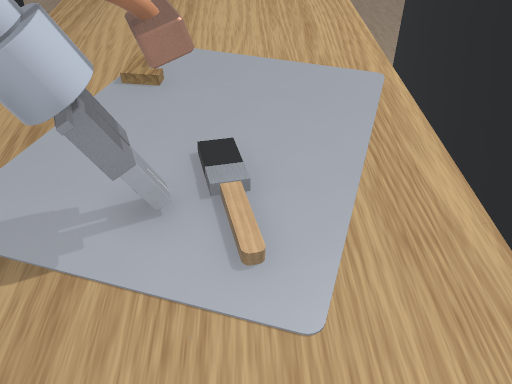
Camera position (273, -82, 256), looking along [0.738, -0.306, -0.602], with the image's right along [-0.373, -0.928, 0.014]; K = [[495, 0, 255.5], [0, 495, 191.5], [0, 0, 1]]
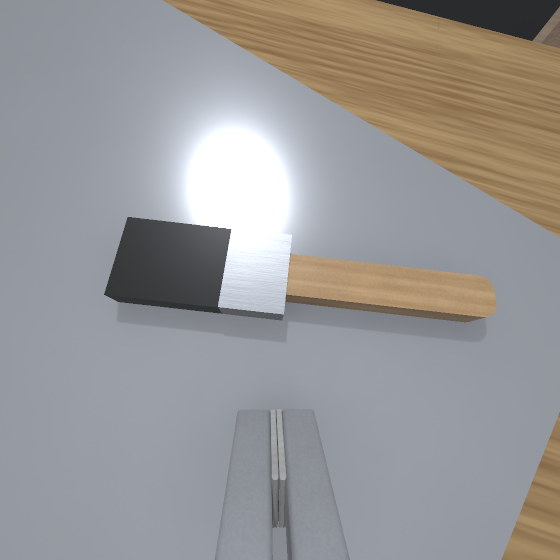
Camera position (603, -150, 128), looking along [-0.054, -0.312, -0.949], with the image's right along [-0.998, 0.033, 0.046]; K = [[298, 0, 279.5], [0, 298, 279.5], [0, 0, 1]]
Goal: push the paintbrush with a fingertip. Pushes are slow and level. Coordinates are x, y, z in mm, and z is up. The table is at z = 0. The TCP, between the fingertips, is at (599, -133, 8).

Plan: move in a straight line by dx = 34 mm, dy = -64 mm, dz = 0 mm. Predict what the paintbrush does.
It slides, and turns clockwise by about 15° (seen from above).
